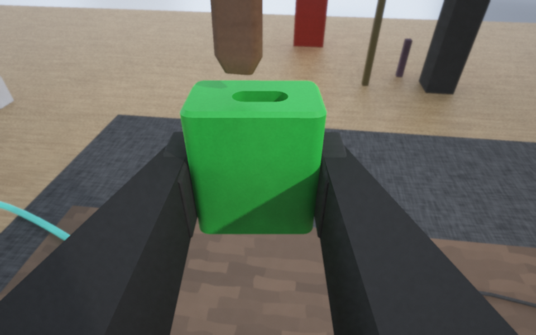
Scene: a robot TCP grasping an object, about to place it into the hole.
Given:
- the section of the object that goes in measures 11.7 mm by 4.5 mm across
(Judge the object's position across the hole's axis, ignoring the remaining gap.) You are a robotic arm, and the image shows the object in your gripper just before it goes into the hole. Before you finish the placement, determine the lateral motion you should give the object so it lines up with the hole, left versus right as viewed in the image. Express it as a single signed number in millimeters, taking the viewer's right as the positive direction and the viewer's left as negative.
+5 mm

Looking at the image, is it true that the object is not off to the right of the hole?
Yes

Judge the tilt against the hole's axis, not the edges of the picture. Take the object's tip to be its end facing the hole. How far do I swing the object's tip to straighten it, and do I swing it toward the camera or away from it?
5°, away from the camera

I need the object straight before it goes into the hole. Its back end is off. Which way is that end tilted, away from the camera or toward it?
Away from the camera.
